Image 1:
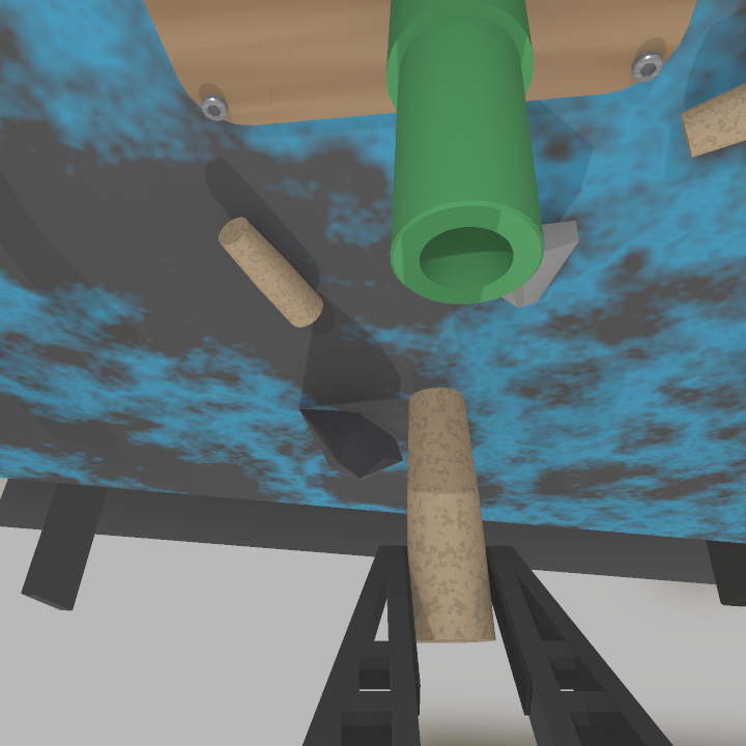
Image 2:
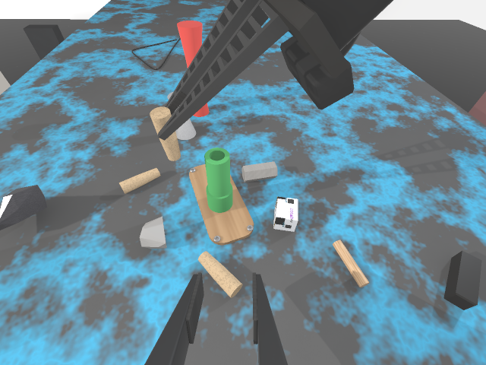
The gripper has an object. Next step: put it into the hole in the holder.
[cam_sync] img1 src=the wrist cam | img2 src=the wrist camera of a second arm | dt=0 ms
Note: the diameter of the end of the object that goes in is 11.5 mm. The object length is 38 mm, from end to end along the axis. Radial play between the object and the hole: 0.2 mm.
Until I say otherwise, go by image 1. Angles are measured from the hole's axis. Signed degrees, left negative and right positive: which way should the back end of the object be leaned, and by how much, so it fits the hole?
-3°
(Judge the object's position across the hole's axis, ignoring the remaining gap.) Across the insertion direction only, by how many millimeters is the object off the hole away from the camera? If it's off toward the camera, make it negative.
+31 mm
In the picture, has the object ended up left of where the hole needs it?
Yes
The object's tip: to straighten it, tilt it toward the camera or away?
Away, by 3°.
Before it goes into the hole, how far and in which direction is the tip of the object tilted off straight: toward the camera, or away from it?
3° toward the camera
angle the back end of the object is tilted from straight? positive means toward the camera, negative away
-3°
